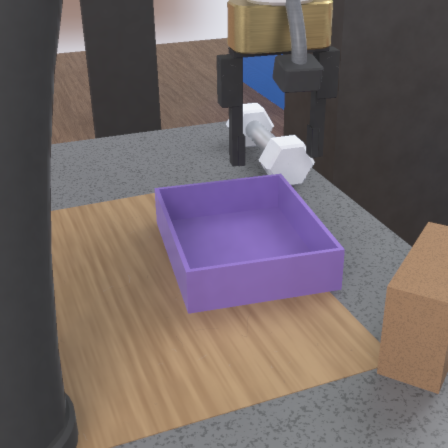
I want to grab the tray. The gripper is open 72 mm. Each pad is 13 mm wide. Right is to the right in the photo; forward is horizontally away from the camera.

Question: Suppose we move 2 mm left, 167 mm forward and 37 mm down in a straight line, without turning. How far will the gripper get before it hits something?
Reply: About 30 mm
